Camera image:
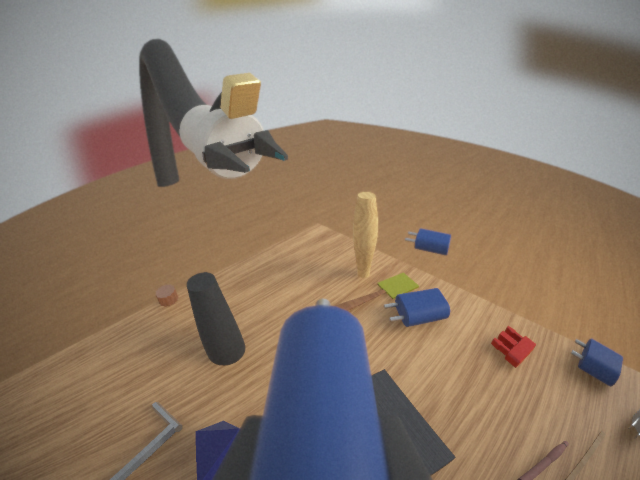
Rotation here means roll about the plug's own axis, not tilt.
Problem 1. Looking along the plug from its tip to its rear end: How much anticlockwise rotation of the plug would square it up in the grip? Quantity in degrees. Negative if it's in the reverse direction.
1.9
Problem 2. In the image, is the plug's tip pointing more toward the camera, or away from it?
Away
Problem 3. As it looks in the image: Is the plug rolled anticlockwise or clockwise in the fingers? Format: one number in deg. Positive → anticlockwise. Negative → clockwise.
1.9
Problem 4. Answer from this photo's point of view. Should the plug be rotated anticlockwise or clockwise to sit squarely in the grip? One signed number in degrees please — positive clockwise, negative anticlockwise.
1.9
